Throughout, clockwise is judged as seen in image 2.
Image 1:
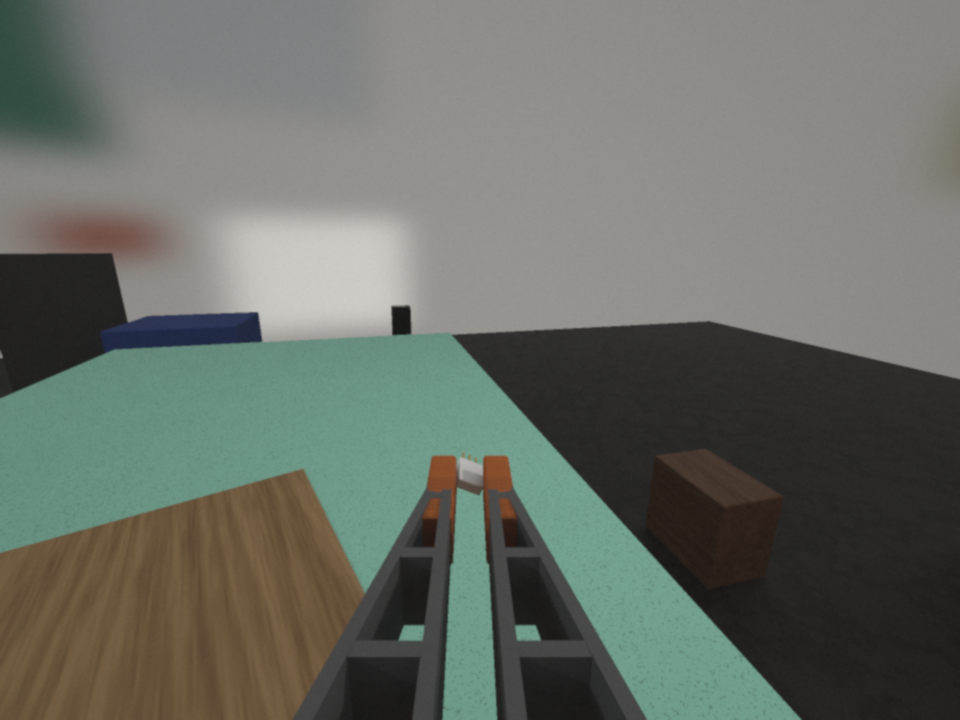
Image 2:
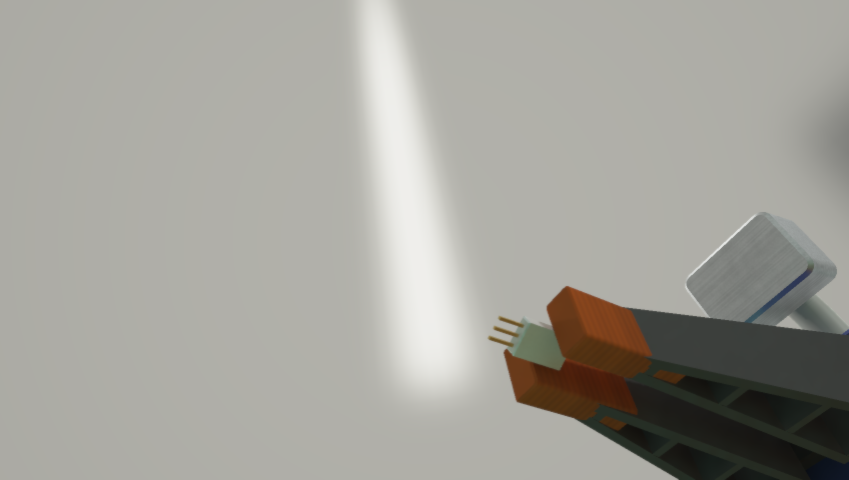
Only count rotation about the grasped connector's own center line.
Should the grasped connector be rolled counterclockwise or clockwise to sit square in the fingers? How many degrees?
clockwise, 23°

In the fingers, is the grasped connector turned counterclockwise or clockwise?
counterclockwise

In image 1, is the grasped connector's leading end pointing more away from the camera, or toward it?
away
